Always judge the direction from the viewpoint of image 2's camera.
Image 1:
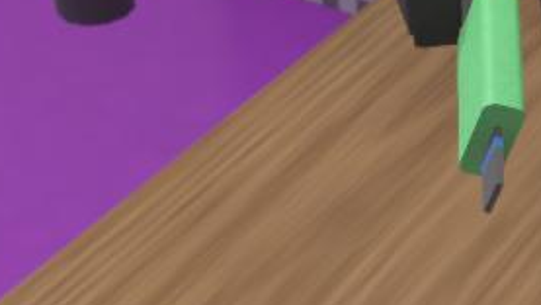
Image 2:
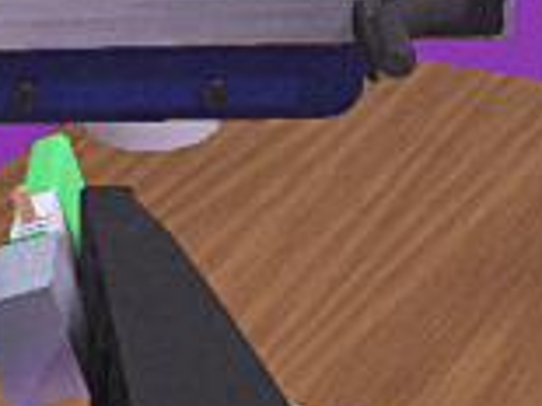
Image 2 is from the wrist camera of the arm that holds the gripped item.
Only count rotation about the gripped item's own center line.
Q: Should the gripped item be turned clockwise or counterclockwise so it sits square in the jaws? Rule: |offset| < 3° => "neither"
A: Clockwise
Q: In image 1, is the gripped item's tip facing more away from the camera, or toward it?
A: Toward
